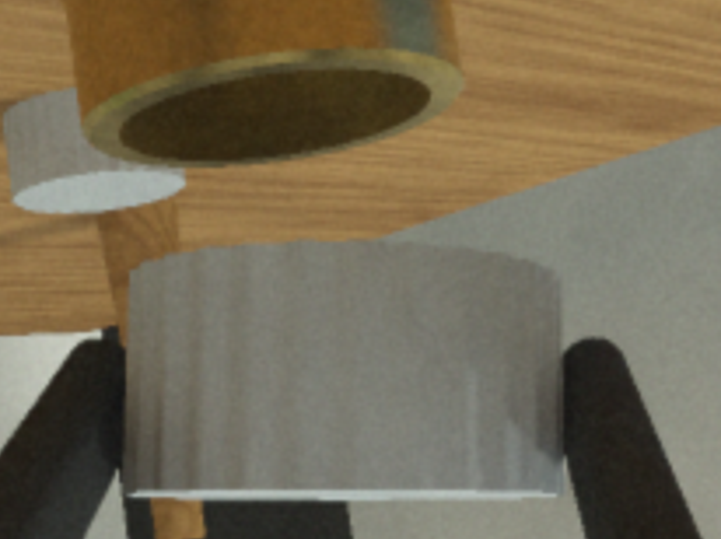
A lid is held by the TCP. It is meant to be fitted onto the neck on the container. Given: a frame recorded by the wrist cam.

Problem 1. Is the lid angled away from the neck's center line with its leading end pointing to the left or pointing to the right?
Right
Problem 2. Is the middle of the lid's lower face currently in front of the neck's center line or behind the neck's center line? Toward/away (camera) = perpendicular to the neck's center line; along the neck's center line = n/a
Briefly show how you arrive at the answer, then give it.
Leading end at (346, 282), neck at (276, 119)
Gap along the axis ≈ 13.6 mm
Pushed straight on, it lands at (325, 147)
Its miss has a component of 35.0 px away from the viewer
Scale that way ≈ 2.65 px/mm
Offset = 35.0 / 2.65 = 13.2 mm
Final answer: Behind
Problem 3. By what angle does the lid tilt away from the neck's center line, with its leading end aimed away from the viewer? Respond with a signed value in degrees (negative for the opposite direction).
2
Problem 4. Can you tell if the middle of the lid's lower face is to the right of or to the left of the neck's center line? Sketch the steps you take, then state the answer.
Leading end at (346, 282), neck at (276, 119)
Gap along the axis ≈ 13.6 mm
Pushed straight on, it lands at (325, 147)
Its miss has a component of 44.4 px to the right
Scale that way ≈ 10.63 px/mm
Offset = 44.4 / 10.63 = 4.2 mm
Final answer: Right
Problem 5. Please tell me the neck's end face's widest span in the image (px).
368
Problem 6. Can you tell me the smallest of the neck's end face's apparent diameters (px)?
98
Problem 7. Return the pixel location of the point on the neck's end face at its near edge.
(265, 65)
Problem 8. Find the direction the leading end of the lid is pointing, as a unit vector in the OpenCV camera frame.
[0.00, -0.99, 0.16]
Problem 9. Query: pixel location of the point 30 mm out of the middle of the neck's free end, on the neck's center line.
(325, 452)
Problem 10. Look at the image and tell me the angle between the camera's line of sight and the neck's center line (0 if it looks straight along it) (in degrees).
75
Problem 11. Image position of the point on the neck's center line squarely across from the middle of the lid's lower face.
(298, 268)
